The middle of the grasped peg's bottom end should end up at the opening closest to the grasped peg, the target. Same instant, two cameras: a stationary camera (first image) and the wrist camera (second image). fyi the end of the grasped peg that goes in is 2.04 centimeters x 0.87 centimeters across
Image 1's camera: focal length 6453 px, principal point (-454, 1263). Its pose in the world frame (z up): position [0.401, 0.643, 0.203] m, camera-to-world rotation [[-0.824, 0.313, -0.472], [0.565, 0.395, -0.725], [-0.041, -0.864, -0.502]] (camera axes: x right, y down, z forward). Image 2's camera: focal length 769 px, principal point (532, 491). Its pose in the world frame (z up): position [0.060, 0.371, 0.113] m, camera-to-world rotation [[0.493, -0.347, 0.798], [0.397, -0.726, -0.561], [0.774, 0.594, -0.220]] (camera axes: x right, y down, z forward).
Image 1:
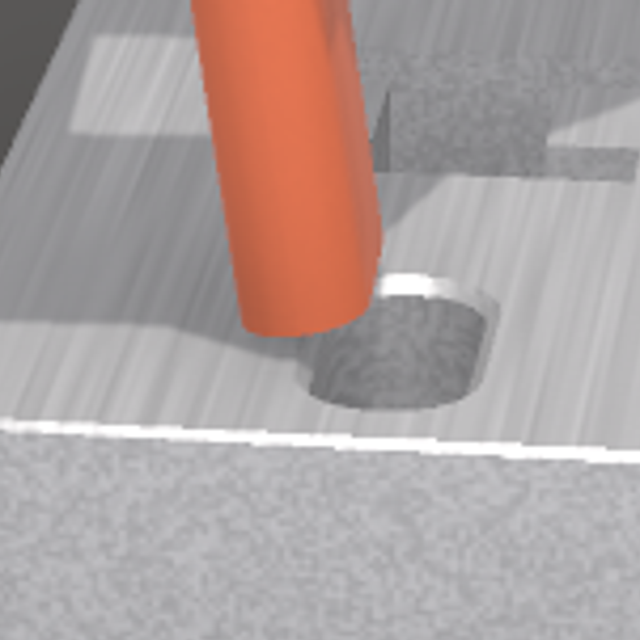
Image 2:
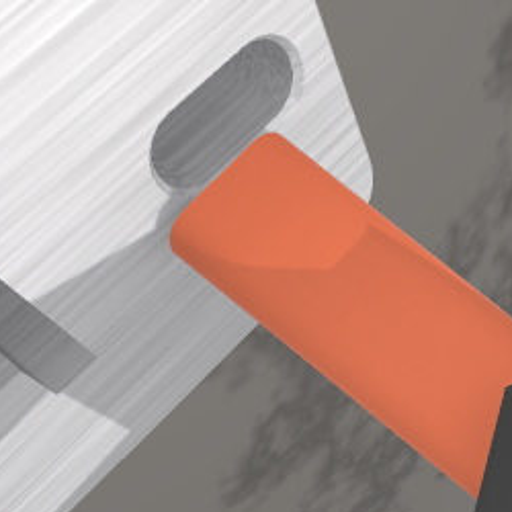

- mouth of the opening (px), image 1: (398, 342)
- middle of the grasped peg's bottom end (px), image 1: (312, 279)
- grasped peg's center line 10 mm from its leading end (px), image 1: (291, 140)
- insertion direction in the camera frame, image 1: [0.04, 0.86, 0.50]
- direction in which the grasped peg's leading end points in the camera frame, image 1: [0.20, 0.86, 0.47]
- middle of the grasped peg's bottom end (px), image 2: (230, 195)
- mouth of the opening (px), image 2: (231, 119)
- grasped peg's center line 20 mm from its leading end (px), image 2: (350, 292)
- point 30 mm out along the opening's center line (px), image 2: (415, 250)
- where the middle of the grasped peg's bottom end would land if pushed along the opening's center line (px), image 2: (219, 187)
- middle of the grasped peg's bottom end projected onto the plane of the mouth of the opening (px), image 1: (312, 305)
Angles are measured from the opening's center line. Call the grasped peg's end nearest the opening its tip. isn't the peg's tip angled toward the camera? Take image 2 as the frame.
yes
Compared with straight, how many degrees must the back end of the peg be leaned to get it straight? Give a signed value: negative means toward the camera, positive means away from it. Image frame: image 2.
-9°
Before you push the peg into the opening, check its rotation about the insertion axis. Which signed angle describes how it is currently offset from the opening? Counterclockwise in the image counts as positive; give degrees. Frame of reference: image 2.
+2°
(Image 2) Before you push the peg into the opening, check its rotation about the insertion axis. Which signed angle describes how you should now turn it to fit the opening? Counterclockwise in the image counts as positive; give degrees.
-2°
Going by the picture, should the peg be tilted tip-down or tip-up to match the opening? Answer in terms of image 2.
tip-down
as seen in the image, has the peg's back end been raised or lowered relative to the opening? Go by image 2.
it's been lowered.
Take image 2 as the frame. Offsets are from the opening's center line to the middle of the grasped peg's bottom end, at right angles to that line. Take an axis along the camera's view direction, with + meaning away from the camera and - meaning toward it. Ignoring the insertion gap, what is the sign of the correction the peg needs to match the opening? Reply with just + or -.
-
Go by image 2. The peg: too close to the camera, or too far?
Too far
